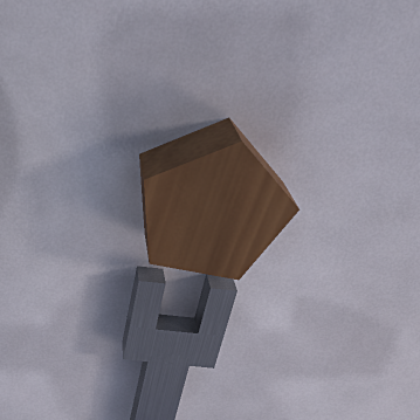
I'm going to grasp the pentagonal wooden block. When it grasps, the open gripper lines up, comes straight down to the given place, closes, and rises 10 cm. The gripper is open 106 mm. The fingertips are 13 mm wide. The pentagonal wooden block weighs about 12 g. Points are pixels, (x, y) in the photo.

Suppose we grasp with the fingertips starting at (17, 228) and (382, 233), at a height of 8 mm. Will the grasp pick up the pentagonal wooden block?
Yes
